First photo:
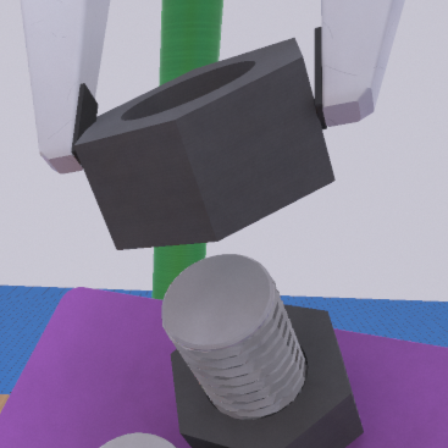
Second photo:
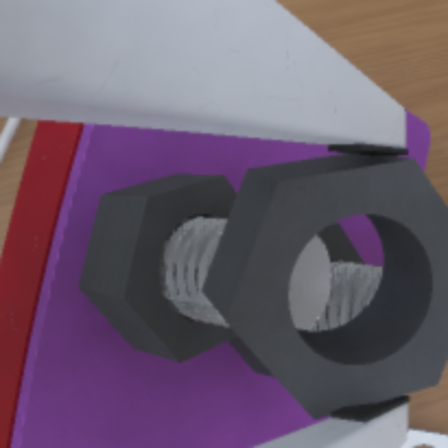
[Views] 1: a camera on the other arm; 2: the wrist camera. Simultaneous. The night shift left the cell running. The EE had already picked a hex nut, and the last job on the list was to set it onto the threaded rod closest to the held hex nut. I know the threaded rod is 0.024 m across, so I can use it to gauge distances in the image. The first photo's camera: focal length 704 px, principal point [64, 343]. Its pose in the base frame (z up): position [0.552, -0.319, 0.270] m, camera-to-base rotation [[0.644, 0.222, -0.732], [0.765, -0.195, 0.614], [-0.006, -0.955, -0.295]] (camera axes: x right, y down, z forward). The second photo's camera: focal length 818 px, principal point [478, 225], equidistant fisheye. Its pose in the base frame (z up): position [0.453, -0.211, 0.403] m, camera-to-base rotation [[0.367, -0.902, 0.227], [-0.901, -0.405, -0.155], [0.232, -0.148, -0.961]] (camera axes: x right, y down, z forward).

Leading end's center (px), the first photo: [221, 197]
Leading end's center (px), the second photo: [321, 265]

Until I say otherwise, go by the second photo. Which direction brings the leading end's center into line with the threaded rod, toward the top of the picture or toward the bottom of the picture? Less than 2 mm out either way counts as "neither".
Down

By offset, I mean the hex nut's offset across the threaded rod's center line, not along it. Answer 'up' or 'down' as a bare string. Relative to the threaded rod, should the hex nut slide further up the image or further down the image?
down
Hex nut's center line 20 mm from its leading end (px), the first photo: [186, 92]
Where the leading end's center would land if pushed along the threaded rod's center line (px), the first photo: [245, 253]
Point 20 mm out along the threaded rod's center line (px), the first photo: [182, 236]
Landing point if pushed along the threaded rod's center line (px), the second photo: [257, 257]
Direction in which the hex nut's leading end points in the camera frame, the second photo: [-0.50, -0.15, 0.85]
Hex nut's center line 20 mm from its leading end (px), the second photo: [362, 290]

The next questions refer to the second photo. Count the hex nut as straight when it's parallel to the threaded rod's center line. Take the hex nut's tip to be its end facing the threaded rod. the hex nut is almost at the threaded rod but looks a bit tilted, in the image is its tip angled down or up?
its tip is angled up.
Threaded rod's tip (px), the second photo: [295, 281]
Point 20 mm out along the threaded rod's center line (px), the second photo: [370, 291]

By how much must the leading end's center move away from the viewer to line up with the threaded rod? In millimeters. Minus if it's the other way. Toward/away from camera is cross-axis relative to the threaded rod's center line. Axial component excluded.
11.2

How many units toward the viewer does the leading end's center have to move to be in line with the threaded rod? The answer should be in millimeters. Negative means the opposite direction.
-11.2

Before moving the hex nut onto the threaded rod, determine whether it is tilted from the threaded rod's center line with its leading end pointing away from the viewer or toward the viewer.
Away

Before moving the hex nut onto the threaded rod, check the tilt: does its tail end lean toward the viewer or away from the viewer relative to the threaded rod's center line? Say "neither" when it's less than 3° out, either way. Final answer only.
Toward
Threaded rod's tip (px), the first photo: [214, 298]
